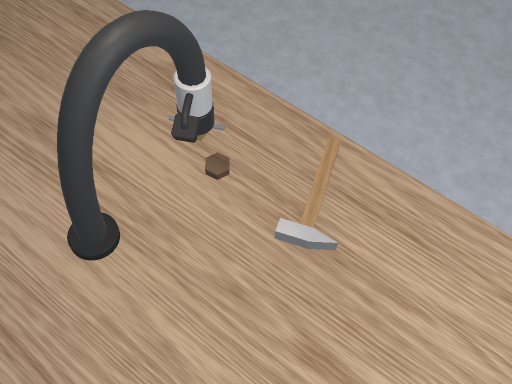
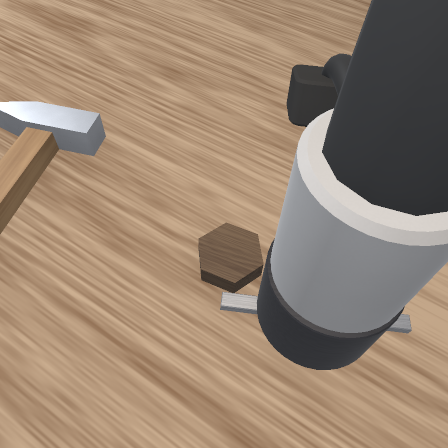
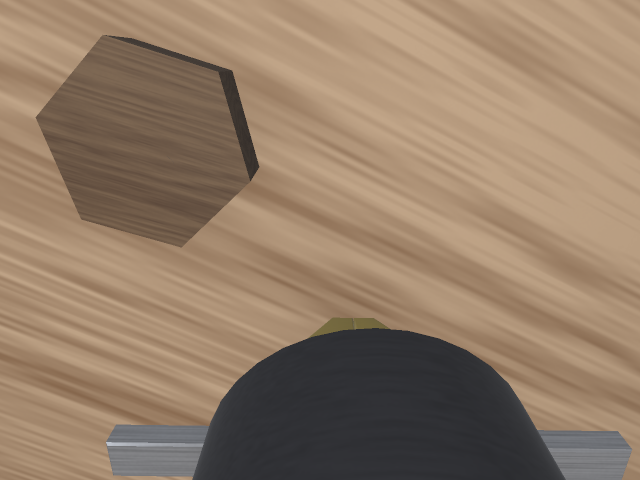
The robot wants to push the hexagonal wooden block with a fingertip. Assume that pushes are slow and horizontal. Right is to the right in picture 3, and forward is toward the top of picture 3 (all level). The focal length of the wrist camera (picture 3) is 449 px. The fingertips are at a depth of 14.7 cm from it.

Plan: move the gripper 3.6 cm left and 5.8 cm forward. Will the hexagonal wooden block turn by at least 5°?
Yes.
